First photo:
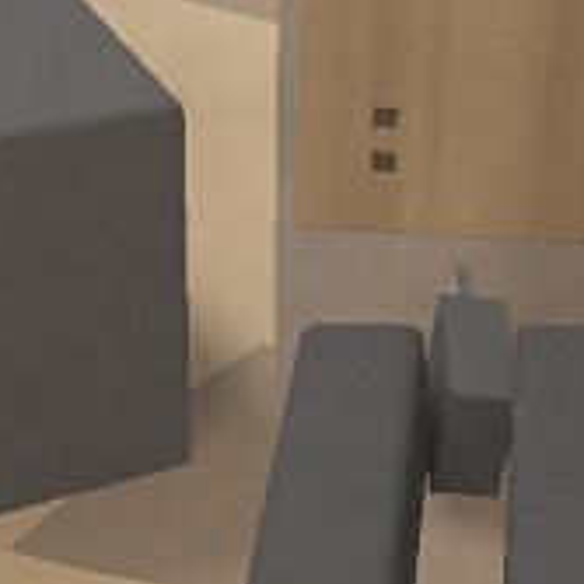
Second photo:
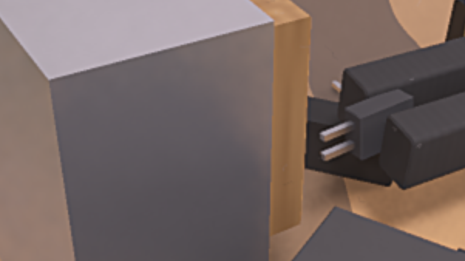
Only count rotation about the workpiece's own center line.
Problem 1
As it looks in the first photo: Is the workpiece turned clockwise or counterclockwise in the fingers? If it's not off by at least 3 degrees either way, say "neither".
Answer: clockwise
